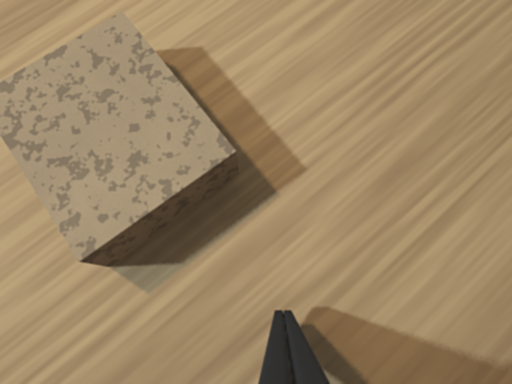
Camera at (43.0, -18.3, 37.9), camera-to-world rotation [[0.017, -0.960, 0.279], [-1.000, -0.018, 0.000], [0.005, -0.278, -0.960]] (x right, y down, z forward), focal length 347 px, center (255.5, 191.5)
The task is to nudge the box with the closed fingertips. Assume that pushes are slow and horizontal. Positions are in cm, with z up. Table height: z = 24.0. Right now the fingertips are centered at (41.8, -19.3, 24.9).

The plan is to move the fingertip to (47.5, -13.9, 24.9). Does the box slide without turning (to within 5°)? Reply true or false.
true
